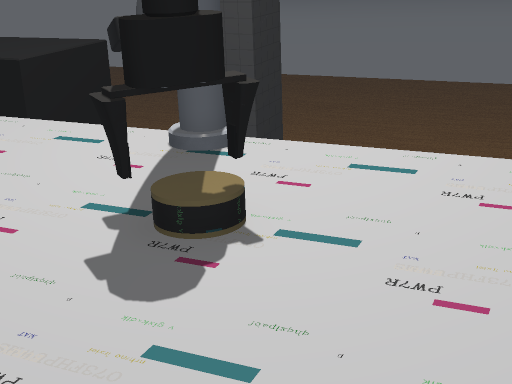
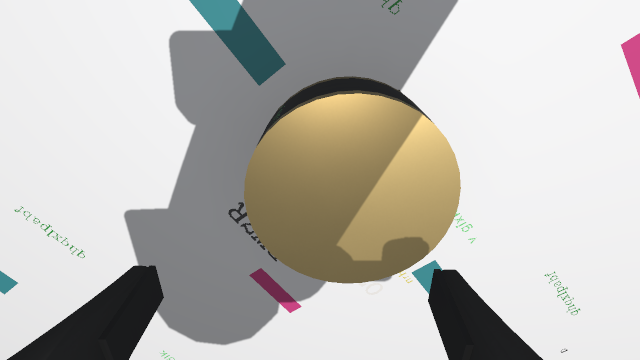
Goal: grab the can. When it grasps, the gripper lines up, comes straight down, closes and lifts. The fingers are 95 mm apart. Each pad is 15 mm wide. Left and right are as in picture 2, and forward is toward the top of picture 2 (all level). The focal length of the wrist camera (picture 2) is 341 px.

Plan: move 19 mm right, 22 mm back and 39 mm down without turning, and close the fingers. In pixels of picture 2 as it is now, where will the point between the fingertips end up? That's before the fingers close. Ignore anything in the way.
(343, 260)

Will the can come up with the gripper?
No

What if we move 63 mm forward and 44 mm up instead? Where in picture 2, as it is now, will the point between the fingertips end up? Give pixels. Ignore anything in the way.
(258, 175)

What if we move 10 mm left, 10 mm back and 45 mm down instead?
(282, 232)

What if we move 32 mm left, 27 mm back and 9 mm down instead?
(221, 316)

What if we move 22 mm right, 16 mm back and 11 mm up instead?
(358, 342)
